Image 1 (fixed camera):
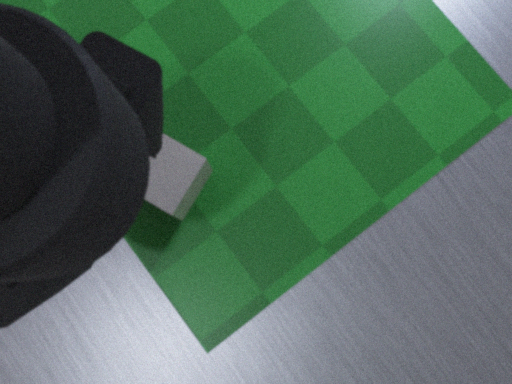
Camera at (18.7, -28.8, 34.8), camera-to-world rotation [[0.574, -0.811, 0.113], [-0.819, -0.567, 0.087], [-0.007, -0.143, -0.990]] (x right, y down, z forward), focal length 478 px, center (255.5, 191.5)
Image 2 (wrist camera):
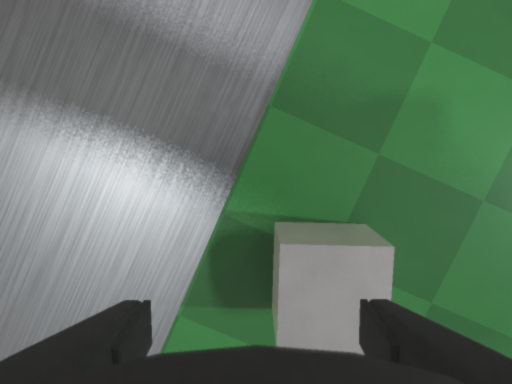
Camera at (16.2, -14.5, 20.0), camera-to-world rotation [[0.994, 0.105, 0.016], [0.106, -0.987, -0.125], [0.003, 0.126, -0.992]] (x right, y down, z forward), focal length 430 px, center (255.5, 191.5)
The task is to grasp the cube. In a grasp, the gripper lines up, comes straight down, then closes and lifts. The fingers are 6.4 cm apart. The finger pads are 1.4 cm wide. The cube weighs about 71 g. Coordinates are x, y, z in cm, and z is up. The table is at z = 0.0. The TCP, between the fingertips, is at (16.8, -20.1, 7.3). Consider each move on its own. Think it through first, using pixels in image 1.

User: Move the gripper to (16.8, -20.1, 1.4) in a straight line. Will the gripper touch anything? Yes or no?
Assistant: Path of the gripper's tip: (116, 200) to (141, 211)
Height above the table: 7.3 cm to 1.4 cm
After 3.1 cm, a finger hits the cube at (148, 156).
Answer: Yes

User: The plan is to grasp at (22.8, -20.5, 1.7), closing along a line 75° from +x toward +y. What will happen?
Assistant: Open fingertips: (168, 112) and (225, 179)
Their height above the table: 1.7 cm
Way in: clear.
The fingers overlap it by 2.6 cm from their tips.
They meet a corner or a slope.
That's too steep for friction to hold.
Answer: It slips out of the fingers as they lift.
